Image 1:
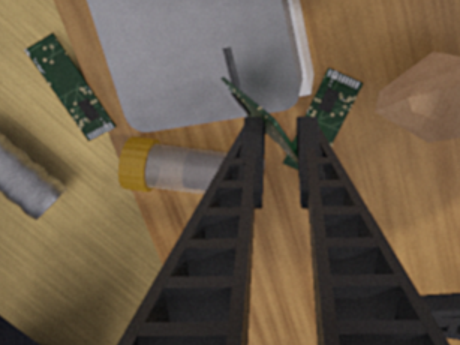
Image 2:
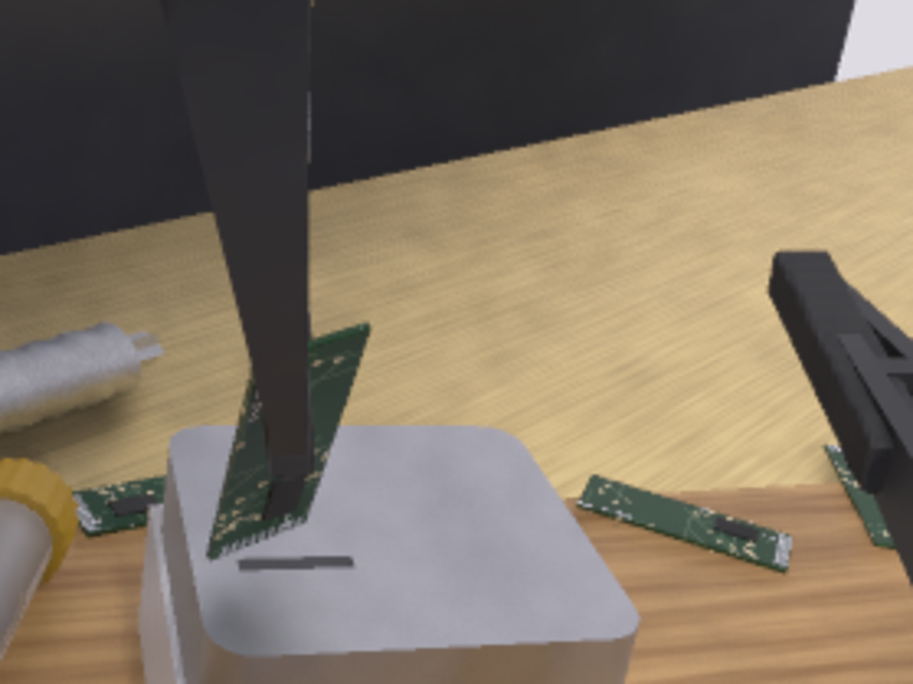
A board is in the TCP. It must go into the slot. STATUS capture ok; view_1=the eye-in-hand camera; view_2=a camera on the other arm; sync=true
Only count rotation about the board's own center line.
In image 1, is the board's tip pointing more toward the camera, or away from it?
Away
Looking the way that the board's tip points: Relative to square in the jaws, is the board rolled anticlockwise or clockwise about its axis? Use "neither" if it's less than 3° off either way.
Anticlockwise
